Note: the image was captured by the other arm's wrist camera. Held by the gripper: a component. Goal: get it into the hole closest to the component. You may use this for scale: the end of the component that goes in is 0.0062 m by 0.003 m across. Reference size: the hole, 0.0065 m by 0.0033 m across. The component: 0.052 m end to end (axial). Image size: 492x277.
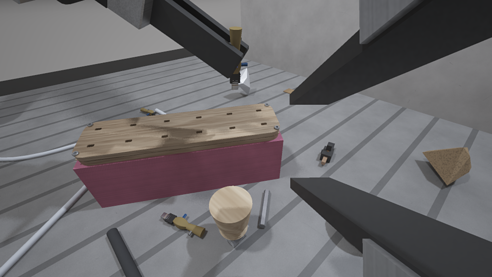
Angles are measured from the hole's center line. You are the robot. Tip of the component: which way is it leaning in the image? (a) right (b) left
b

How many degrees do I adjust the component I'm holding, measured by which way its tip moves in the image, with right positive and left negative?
3°

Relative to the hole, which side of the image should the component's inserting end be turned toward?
Right

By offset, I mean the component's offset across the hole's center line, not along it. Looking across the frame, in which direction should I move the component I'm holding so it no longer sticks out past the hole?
To the left.

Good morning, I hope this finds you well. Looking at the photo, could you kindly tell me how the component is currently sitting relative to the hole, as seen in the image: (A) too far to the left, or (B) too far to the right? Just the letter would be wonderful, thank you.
B
